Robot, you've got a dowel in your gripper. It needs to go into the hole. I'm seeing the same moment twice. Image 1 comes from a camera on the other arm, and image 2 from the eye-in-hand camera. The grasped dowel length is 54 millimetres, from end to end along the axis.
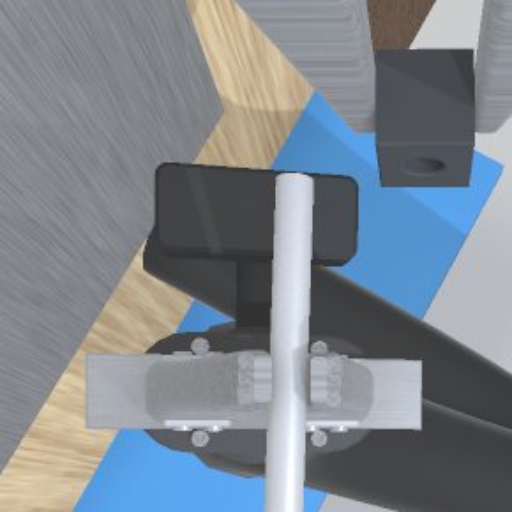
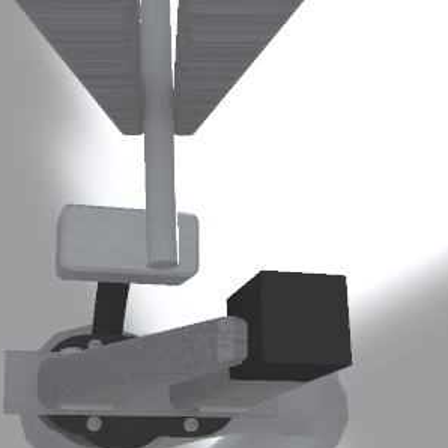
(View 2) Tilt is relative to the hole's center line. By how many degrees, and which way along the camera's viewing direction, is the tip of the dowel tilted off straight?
2° away from the camera

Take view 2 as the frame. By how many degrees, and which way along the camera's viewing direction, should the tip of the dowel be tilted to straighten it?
2° toward the camera

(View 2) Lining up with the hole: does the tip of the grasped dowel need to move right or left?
Right

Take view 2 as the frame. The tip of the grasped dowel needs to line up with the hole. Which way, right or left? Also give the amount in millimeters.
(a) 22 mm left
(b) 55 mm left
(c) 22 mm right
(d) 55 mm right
c

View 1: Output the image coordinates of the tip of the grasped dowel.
[294, 180]

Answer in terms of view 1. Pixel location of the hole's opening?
[423, 167]

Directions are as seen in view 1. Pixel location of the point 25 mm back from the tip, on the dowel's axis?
[289, 334]

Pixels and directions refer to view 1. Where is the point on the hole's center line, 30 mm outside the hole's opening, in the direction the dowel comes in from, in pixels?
[424, 342]

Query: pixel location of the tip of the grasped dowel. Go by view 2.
[163, 265]

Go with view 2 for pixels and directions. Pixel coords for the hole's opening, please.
[282, 286]

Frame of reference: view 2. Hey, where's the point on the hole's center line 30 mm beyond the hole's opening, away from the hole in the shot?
[274, 134]

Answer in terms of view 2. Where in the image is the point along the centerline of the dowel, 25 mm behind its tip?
[159, 139]

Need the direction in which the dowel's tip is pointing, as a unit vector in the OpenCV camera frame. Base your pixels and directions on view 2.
[0.03, 0.99, -0.16]

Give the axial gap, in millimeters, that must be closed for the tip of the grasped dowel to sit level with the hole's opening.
5 mm

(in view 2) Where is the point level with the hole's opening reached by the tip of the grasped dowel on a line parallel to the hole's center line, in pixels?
[163, 291]

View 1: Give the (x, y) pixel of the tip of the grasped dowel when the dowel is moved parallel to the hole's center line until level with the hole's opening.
[295, 149]

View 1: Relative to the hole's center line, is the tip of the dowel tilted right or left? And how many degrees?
1° right

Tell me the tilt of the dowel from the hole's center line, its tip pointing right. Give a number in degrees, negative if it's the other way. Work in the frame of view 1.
+1
